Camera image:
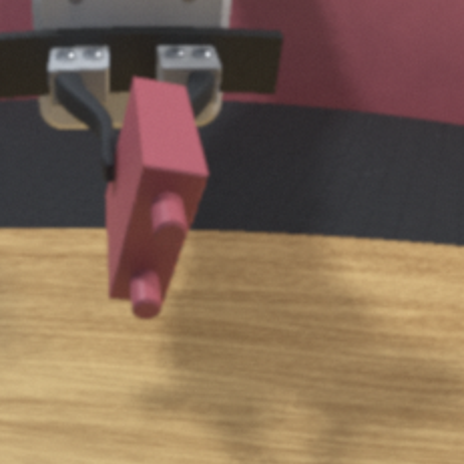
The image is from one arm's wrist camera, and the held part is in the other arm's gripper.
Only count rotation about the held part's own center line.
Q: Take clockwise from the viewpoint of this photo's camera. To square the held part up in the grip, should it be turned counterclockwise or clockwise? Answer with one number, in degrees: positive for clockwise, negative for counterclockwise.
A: -12
